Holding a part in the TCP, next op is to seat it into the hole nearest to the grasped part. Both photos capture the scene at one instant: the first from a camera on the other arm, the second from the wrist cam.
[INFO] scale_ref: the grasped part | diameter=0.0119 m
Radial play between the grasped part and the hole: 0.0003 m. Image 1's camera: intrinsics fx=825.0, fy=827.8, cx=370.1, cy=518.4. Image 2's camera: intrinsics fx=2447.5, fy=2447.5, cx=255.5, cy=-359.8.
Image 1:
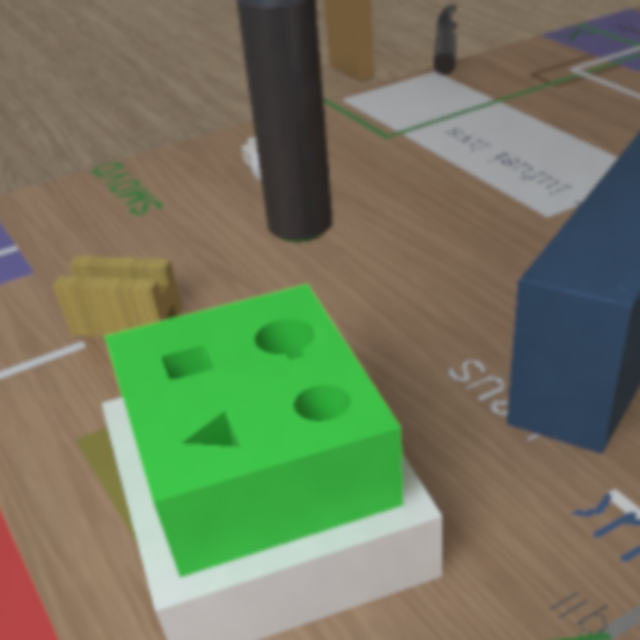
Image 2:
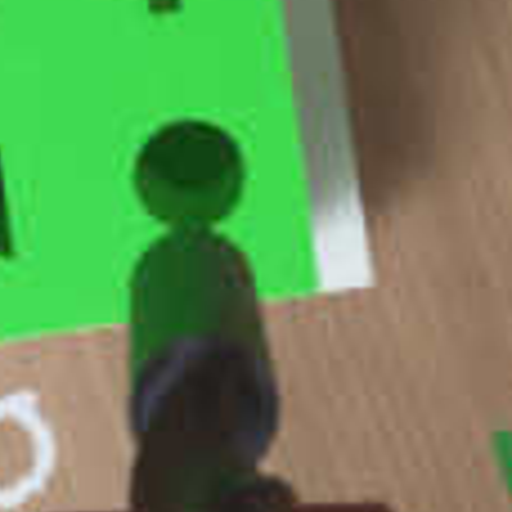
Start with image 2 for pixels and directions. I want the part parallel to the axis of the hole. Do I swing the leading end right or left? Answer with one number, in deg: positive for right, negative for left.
1.1
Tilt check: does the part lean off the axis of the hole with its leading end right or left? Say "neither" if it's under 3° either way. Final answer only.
neither
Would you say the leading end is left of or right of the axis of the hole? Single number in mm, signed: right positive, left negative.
0.0
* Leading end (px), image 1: (300, 229)
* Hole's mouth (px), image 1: (321, 402)
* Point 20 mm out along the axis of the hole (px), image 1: (311, 323)
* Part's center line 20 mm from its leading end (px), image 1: (288, 113)
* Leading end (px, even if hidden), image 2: (192, 287)
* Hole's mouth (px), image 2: (189, 175)
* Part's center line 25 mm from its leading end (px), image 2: (199, 366)
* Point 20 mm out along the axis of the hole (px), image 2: (190, 219)
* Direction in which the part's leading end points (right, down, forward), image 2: [-0.05, 0.01, 1.00]
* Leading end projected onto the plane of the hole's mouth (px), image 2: (190, 188)
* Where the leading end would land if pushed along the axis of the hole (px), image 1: (323, 406)
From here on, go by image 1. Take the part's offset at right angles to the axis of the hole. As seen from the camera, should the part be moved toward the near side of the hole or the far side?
far
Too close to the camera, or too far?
Too close.
